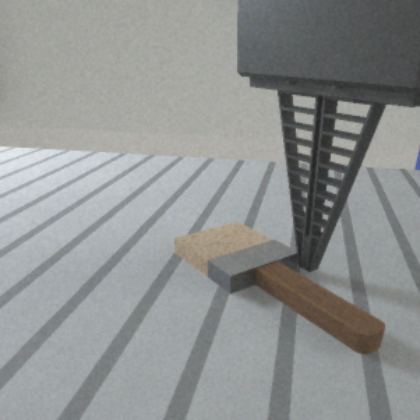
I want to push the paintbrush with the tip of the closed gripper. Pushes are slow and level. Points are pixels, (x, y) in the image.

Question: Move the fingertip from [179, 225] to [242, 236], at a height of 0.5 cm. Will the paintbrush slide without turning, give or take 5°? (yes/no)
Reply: no
